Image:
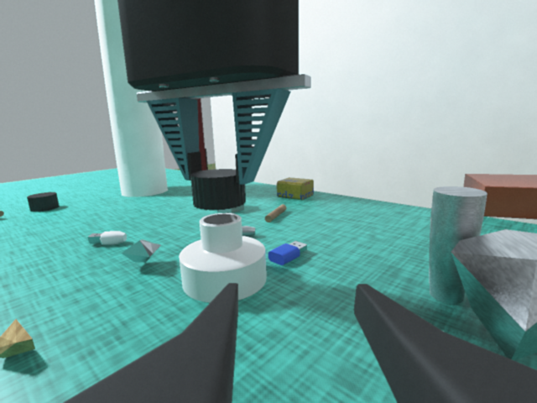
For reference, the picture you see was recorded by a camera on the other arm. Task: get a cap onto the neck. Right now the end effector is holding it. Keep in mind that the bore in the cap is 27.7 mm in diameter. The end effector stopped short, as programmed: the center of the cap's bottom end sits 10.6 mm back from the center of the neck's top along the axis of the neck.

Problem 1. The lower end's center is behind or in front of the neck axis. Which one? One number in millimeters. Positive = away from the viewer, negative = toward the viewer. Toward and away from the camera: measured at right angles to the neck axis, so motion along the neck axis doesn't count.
-0.3

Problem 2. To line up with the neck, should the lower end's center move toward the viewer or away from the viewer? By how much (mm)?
Away, 0.3 mm

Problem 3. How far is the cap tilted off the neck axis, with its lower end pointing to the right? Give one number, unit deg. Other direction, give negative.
0

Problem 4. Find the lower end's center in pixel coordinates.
[219, 202]

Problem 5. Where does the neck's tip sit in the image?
[220, 218]

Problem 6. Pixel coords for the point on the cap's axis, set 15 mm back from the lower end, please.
[218, 179]

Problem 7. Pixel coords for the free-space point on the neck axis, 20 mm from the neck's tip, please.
[218, 188]

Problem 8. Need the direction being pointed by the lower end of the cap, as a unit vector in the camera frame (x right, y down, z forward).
[0.04, 0.97, 0.25]

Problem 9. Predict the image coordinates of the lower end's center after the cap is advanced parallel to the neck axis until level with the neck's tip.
[221, 218]
